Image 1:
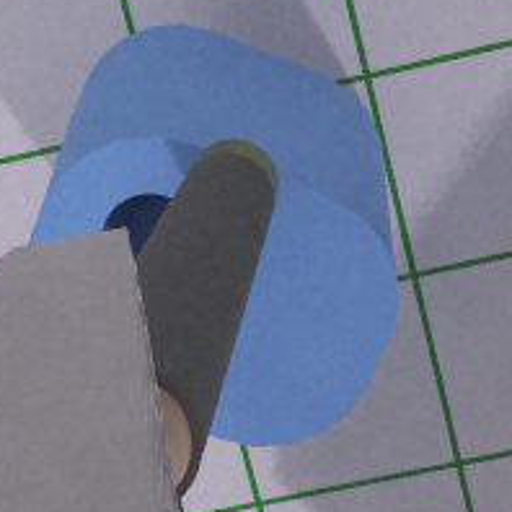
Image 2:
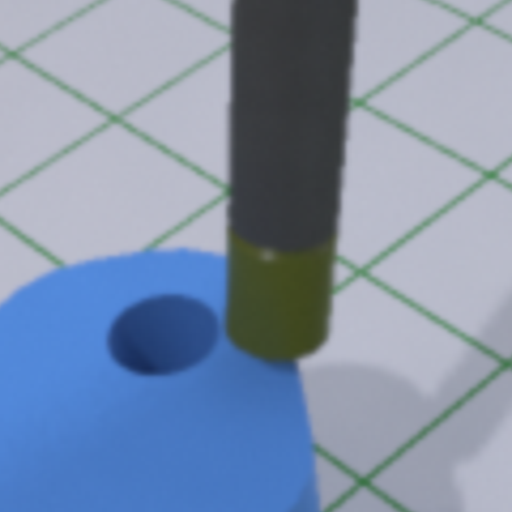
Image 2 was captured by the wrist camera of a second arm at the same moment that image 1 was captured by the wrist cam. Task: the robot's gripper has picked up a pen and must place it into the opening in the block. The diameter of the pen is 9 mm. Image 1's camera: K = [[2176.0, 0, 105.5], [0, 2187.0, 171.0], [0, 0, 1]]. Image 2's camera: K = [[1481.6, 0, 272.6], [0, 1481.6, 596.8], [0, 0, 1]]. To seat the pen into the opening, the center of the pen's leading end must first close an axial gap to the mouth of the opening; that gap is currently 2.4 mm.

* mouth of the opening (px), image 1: [151, 241]
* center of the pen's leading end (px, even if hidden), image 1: [234, 182]
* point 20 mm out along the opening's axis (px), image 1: [137, 315]
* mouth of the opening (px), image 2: [163, 334]
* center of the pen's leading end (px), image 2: [277, 337]
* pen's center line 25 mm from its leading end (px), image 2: [291, 63]
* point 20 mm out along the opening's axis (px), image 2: [123, 149]
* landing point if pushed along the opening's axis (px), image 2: [279, 357]
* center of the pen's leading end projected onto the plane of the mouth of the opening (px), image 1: [234, 175]
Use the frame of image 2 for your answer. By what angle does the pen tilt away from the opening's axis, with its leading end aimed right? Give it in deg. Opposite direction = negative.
-9
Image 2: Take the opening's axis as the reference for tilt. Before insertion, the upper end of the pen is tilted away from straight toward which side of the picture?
Right
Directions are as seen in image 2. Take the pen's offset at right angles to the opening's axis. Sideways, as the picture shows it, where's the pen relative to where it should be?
Too far right
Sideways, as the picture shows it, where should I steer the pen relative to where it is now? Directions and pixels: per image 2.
Further left
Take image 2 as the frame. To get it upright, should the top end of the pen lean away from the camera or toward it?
toward
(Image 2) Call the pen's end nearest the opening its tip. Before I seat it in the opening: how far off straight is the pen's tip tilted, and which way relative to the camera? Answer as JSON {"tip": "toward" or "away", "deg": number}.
{"tip": "toward", "deg": 6}
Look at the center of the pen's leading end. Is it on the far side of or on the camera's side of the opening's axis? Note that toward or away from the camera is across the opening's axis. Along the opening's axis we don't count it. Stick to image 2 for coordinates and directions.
camera's side
